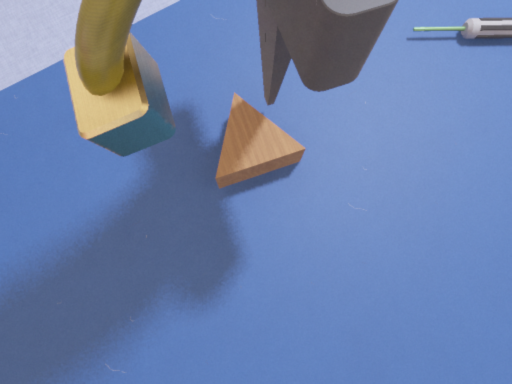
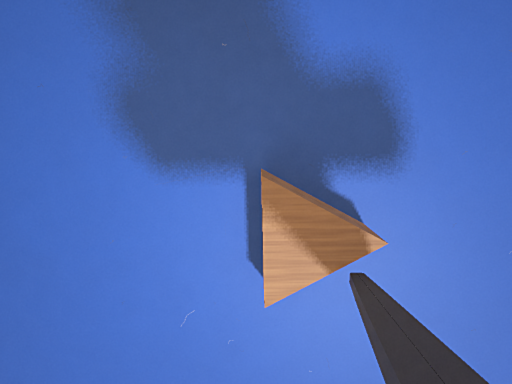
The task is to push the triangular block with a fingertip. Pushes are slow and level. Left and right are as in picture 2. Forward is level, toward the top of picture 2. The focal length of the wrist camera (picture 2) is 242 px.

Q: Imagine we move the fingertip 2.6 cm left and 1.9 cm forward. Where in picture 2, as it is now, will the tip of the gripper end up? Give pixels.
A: (314, 246)

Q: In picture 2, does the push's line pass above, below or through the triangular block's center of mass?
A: Through it

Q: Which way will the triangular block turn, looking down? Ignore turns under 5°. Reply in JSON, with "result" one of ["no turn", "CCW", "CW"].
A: {"result": "no turn"}

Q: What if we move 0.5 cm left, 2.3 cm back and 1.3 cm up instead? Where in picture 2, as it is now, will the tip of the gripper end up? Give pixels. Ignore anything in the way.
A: (351, 325)

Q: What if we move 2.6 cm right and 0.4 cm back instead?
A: (397, 281)
